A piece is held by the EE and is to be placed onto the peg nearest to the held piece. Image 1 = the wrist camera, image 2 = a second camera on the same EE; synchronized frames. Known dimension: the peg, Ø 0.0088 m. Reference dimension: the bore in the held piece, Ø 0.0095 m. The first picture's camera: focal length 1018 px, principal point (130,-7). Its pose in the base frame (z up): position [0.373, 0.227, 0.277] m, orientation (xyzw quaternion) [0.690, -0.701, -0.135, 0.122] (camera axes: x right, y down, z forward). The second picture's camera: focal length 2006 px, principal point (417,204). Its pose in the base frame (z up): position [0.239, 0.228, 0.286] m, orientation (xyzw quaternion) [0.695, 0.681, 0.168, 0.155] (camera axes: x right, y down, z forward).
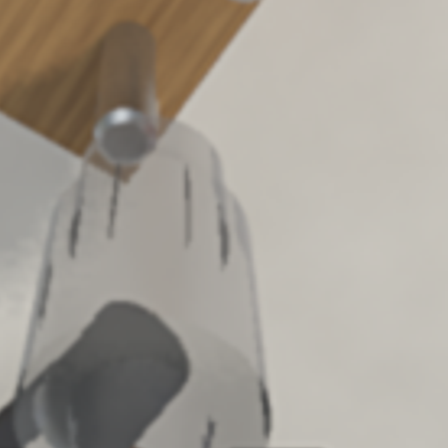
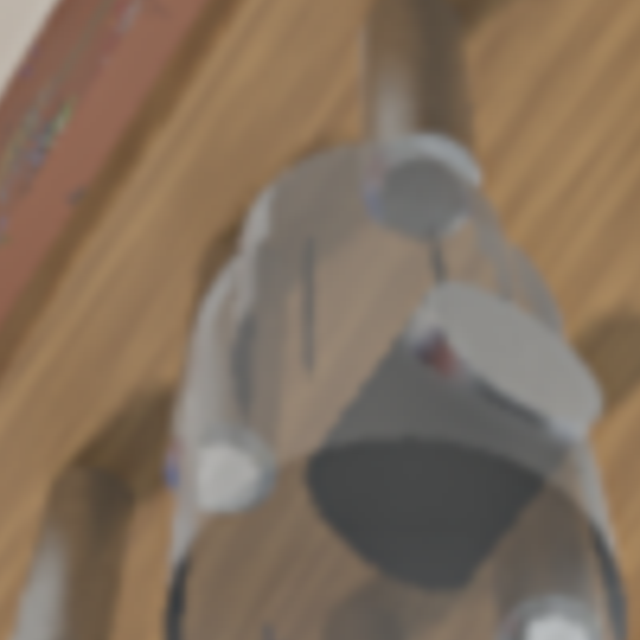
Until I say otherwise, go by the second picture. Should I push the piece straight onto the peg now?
Not yet. Move the piece 4 mm to the right. Then push it straight on.
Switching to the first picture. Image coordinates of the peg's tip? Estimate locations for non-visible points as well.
(125,142)
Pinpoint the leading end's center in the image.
(151,178)
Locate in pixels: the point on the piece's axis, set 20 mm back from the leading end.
(147,277)
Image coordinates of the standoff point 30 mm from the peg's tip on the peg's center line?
(119,278)
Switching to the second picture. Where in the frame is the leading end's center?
(373,262)
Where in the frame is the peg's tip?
(422,196)
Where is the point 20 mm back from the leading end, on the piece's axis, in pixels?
(382,416)
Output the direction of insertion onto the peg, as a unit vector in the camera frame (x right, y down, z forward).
[-0.02, -0.44, 0.90]
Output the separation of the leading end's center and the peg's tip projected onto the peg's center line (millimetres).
10
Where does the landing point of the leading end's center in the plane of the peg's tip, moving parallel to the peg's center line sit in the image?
(372,199)
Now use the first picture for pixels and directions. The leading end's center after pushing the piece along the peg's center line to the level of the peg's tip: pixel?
(151,141)
